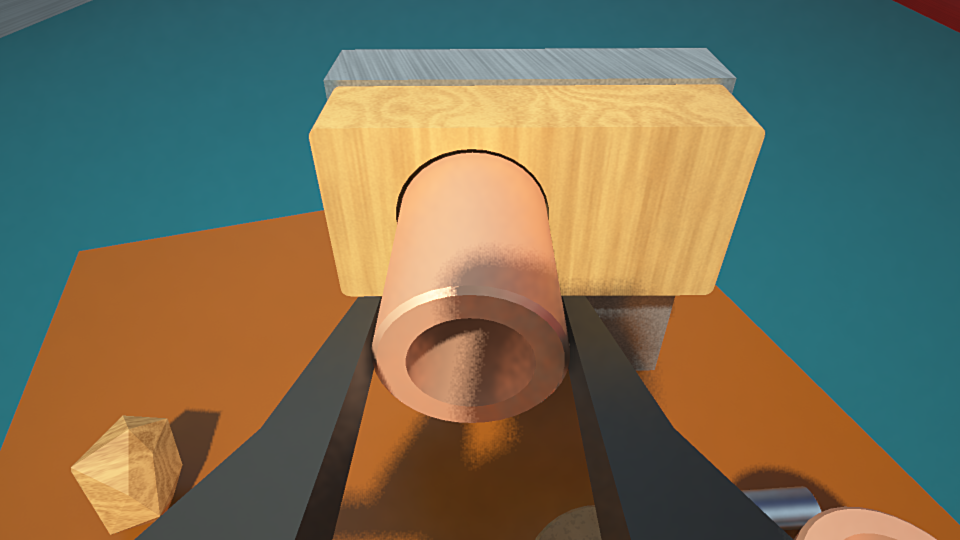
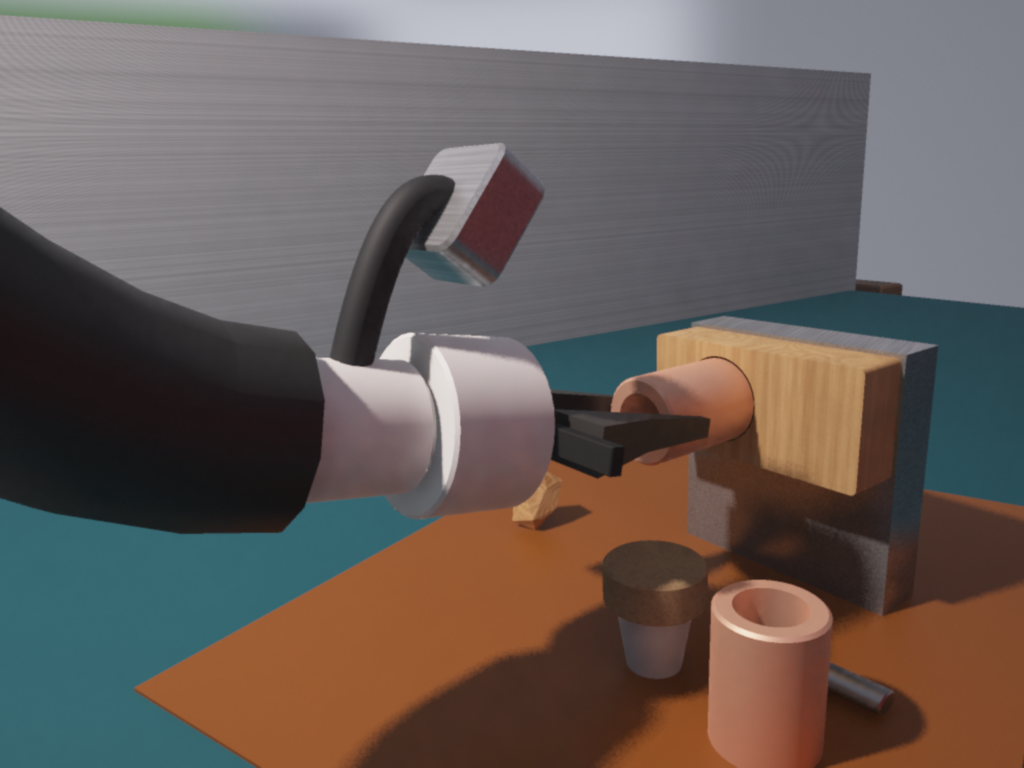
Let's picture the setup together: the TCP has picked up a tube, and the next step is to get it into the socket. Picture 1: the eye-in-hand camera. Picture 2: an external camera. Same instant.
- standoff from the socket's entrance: 0.2 mm
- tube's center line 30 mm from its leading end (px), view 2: (675, 411)
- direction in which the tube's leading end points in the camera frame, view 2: [0.80, -0.18, 0.57]
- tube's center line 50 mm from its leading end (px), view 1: (470, 357)
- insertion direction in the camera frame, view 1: [0.00, -0.62, 0.78]
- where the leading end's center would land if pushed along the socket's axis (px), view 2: (718, 399)
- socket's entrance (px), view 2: (718, 399)
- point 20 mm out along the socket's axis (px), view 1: (471, 264)
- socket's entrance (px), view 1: (472, 218)
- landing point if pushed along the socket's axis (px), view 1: (473, 218)
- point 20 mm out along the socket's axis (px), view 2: (689, 407)
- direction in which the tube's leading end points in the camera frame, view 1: [0.00, -0.62, 0.78]
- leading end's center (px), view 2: (718, 399)
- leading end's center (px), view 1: (473, 219)
